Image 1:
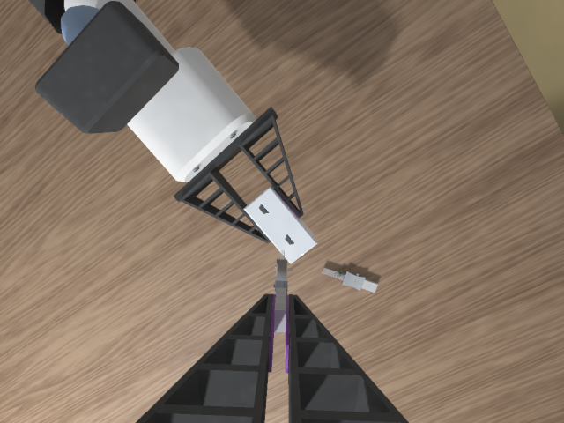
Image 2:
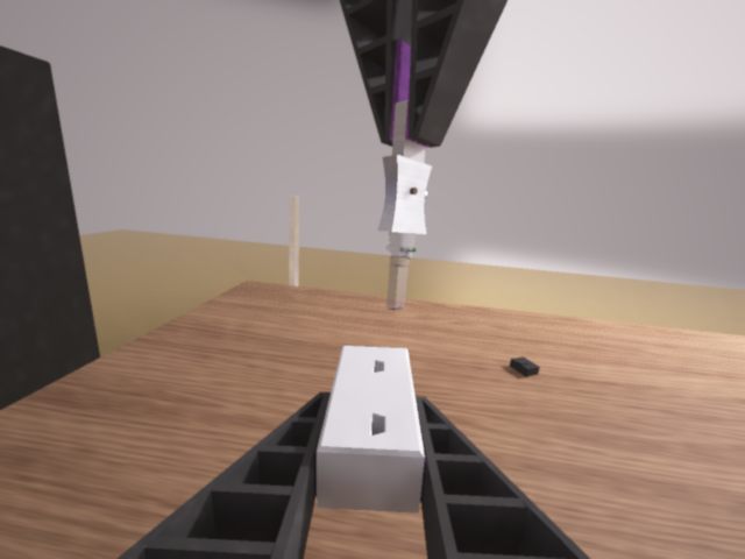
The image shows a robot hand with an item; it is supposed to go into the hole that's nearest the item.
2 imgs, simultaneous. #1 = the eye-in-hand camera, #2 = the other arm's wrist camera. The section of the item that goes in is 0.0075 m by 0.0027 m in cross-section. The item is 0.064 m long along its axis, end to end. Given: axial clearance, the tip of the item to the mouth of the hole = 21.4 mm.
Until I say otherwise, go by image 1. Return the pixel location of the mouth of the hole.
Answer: (289, 240)
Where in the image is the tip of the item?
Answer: (282, 254)
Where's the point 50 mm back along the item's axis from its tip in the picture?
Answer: (280, 301)
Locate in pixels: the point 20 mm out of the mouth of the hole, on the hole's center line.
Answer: (287, 248)
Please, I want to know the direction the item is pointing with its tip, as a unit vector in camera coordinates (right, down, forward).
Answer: [0.02, -0.27, 0.96]
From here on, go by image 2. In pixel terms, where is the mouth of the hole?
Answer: (379, 366)
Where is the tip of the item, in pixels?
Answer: (396, 308)
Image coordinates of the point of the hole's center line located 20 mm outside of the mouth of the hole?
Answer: (381, 312)
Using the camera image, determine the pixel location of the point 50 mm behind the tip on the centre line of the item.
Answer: (408, 153)
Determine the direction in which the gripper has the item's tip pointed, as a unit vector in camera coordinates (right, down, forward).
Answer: [-0.07, 0.99, 0.14]
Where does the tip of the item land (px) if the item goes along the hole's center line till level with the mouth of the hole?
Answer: (393, 365)
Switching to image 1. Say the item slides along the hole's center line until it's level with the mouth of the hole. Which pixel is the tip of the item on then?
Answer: (284, 245)
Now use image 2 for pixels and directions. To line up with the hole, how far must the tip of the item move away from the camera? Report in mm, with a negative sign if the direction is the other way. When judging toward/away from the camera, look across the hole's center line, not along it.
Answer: -0.9
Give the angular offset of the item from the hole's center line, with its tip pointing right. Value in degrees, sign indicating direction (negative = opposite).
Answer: -1
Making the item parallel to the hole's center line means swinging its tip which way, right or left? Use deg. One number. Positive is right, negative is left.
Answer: +1
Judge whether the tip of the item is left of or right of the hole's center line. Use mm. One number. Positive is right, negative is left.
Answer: +5.0
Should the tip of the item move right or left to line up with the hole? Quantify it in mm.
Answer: Left, 5.0 mm
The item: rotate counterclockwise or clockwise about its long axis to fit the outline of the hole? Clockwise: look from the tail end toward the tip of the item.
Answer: Counterclockwise
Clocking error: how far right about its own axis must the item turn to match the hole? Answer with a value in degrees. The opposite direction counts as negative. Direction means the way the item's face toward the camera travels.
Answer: +42
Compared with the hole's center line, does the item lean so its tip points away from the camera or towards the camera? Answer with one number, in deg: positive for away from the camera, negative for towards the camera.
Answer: -7
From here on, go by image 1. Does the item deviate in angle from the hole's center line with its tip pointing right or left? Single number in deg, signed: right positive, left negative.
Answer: -5
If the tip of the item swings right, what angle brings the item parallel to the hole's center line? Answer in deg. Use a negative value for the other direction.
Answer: +5
